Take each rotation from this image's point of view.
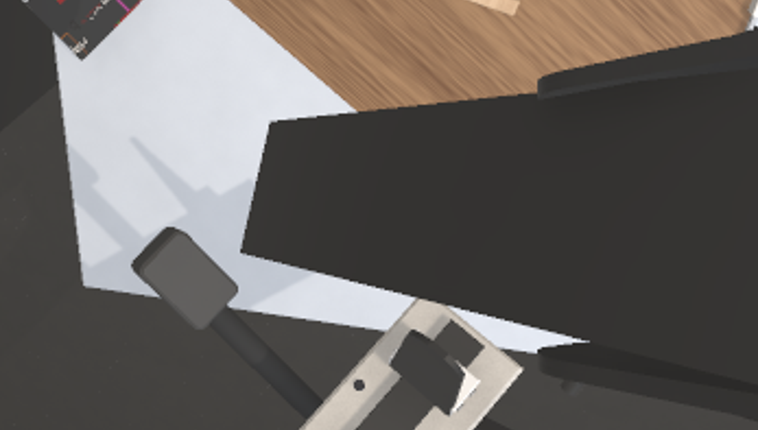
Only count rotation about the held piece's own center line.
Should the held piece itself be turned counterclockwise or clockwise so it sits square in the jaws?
counterclockwise

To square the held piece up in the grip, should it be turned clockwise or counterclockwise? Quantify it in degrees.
counterclockwise, 12 deg

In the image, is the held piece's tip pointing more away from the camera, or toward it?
away
